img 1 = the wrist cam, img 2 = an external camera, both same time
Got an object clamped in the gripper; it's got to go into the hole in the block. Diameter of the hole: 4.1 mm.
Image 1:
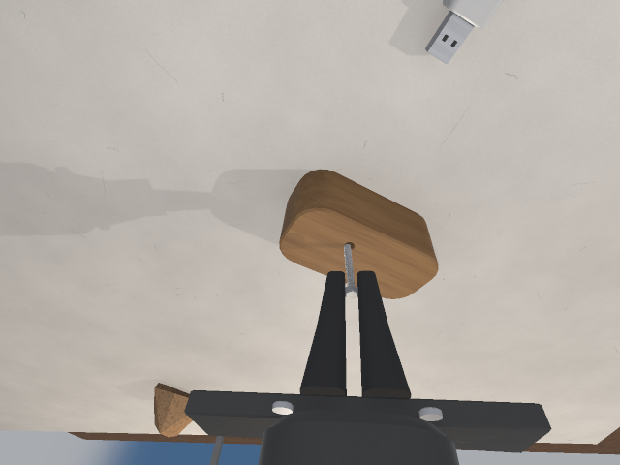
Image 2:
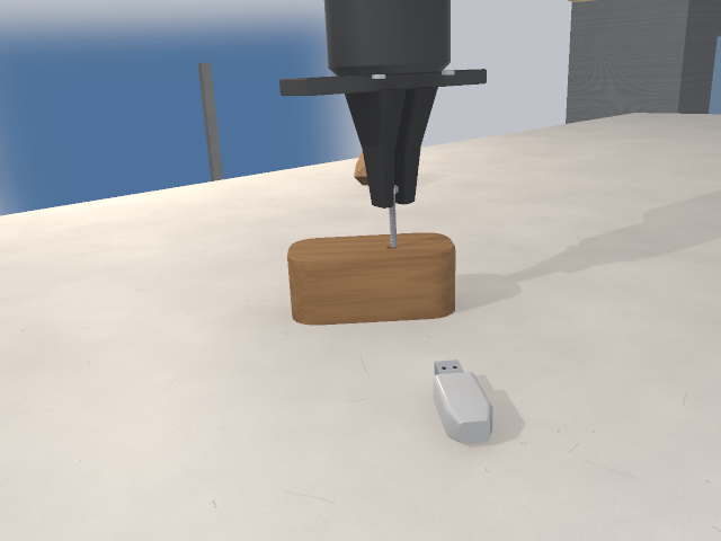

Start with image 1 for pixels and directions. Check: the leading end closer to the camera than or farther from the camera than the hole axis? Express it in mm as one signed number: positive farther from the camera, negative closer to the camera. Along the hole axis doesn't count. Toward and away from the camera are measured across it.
-0.1
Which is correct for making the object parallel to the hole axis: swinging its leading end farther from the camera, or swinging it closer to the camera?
closer
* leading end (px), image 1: (347, 246)
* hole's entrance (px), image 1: (349, 246)
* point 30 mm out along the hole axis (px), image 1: (350, 305)
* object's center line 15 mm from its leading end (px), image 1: (349, 272)
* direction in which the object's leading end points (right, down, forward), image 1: [0.02, -0.64, 0.77]
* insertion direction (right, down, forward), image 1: [0.07, -0.68, 0.73]
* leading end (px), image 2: (393, 246)
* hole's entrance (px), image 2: (391, 247)
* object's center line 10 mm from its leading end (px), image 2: (392, 224)
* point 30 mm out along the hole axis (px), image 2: (389, 177)
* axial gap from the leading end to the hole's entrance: 0.3 mm
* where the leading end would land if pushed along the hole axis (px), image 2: (393, 246)
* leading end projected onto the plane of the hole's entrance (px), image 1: (347, 245)
